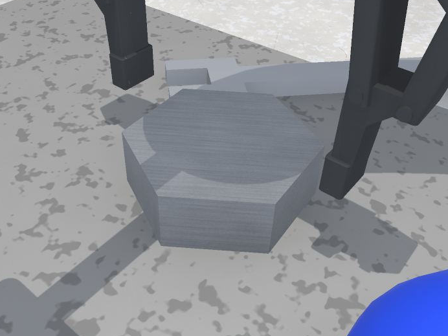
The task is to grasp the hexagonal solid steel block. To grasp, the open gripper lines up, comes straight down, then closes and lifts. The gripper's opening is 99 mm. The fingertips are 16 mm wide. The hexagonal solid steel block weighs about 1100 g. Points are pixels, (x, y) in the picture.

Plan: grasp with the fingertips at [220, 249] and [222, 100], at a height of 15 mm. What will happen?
It's held firmly, and lifts cleanly.
